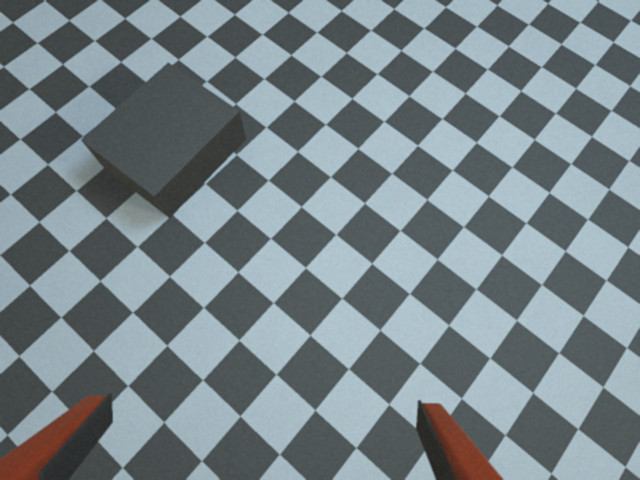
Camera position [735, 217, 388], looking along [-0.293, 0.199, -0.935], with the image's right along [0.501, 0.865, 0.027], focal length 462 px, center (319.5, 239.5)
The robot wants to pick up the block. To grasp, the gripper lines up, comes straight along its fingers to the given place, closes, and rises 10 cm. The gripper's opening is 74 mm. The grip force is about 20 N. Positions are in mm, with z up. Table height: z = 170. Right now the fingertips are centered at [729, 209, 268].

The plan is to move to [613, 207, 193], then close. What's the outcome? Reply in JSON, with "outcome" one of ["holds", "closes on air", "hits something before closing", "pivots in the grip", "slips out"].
{"outcome": "slips out"}

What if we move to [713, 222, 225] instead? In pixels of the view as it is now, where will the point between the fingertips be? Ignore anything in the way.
[288, 349]

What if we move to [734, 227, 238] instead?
[332, 394]

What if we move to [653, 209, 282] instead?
[126, 143]
